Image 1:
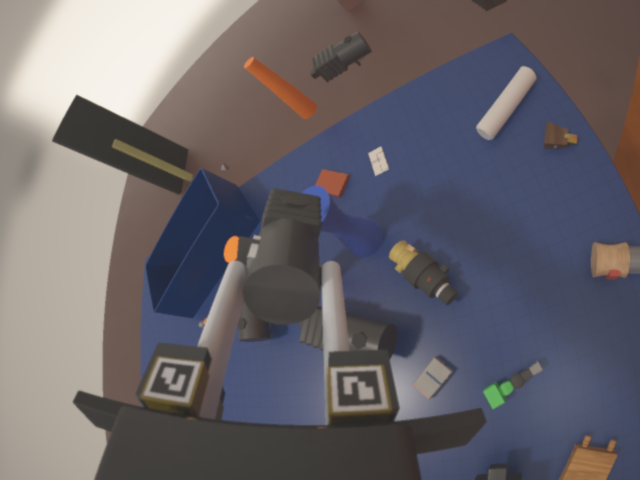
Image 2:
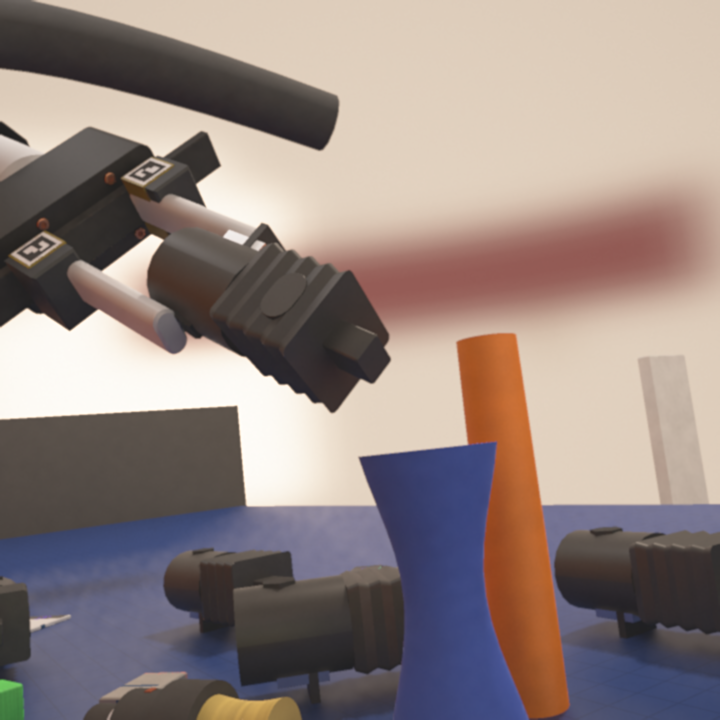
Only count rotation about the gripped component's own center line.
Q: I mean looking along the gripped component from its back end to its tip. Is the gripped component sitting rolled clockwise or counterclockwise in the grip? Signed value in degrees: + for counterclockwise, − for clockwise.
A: -12
